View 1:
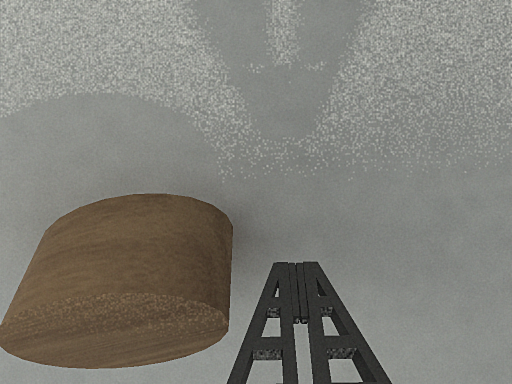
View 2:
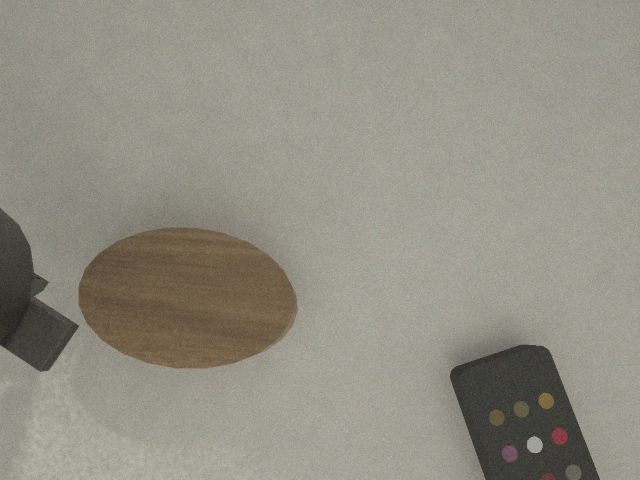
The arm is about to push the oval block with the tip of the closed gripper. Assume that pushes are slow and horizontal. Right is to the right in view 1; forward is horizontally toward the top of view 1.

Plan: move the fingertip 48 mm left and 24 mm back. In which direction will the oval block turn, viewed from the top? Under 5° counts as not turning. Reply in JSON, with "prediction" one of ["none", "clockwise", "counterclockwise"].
{"prediction": "none"}

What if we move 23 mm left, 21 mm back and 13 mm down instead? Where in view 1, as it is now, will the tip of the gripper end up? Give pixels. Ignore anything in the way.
[227, 265]

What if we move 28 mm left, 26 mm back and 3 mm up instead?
[211, 310]

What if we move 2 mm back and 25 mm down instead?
[289, 208]
